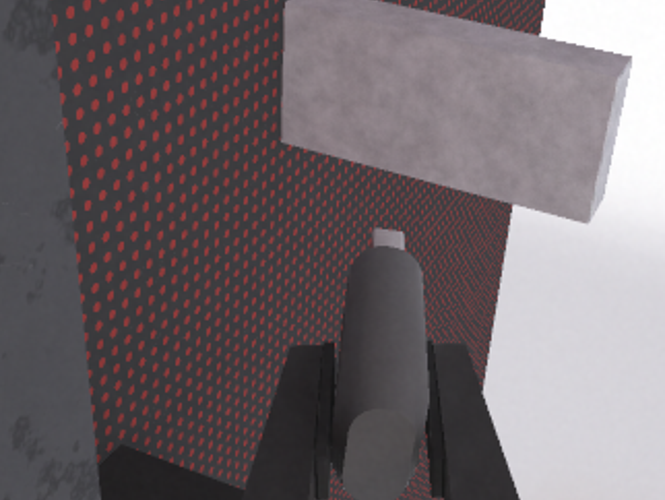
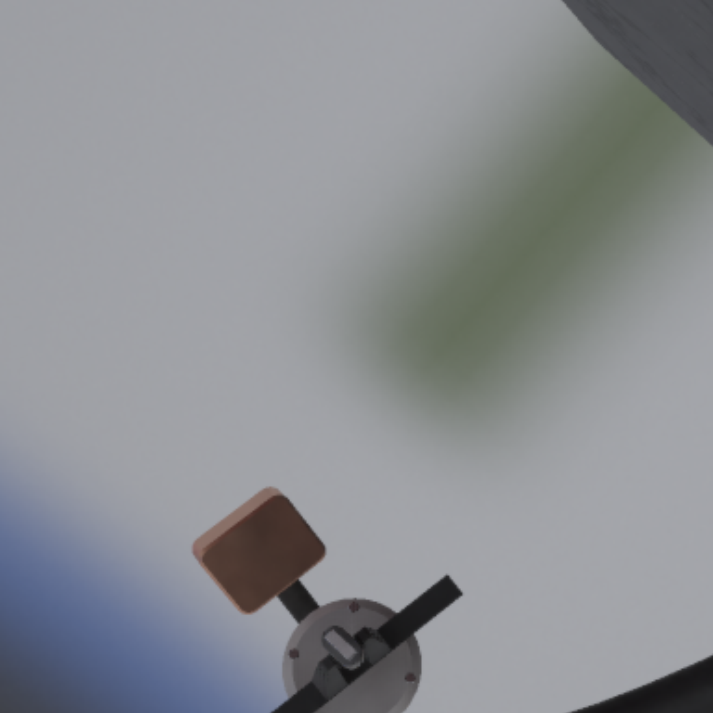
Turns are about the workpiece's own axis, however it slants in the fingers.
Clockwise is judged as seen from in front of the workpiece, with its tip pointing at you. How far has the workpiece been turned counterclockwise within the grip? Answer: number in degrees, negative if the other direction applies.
9
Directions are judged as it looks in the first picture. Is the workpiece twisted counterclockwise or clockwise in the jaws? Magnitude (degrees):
Clockwise, 9°
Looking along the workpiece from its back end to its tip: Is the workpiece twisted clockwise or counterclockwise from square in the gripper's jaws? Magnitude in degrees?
Clockwise, 9°
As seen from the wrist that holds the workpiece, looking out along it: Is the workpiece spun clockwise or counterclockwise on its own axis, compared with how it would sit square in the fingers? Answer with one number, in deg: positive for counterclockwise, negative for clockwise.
-9
